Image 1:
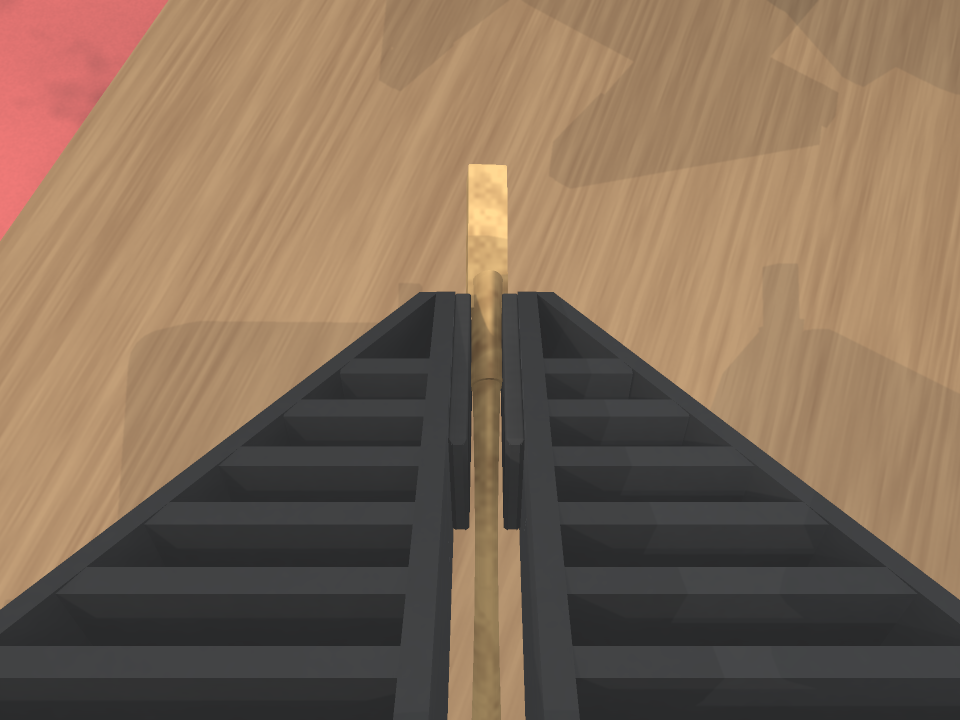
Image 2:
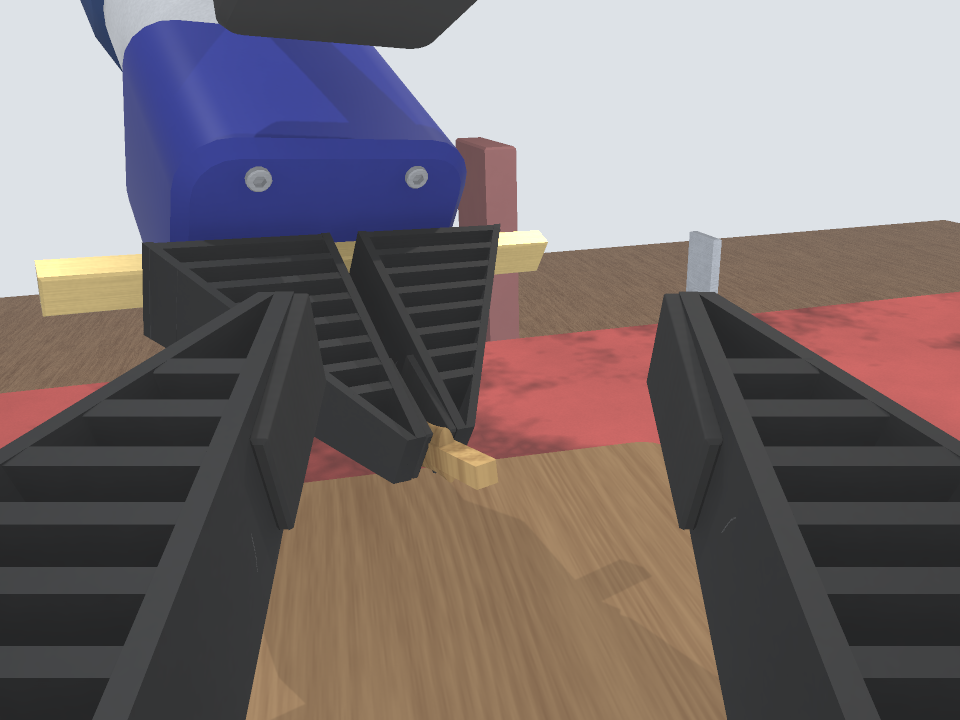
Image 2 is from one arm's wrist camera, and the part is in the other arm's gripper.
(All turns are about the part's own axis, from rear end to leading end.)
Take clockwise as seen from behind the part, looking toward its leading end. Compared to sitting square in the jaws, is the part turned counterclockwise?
No

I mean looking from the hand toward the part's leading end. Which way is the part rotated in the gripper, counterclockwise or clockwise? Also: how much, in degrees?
Clockwise, 4.4°
